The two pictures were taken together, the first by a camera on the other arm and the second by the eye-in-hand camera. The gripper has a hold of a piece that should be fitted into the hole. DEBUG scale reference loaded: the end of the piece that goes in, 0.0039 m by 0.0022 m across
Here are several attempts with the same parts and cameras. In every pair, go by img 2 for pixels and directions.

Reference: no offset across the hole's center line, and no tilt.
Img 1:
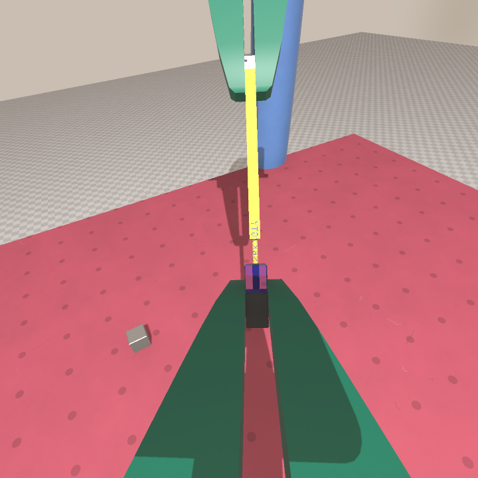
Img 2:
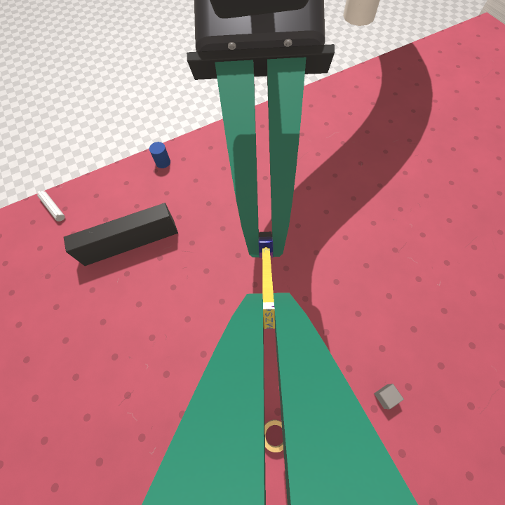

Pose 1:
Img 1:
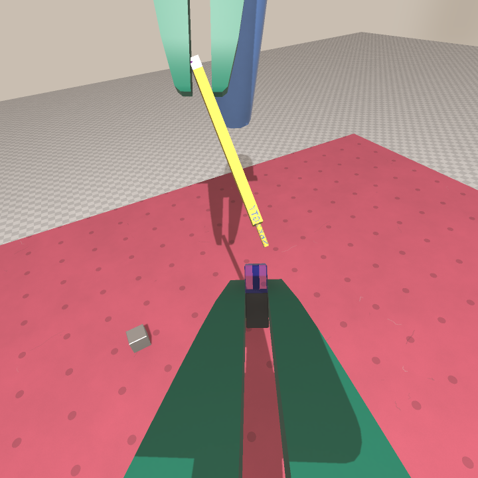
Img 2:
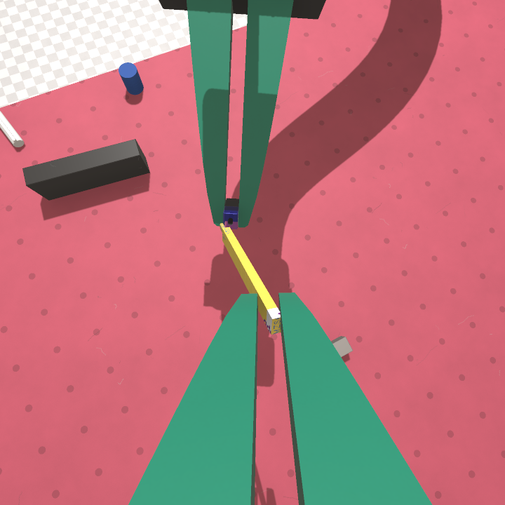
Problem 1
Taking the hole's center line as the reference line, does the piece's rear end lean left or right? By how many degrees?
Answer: 20 deg right

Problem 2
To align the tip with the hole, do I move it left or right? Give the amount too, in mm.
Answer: 4.5 mm right

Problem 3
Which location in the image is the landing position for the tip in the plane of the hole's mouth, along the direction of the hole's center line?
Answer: (222, 220)

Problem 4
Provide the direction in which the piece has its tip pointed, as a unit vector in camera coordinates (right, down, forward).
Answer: [-0.33, -0.52, 0.79]

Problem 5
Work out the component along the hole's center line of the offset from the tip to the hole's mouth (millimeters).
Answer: 7.0
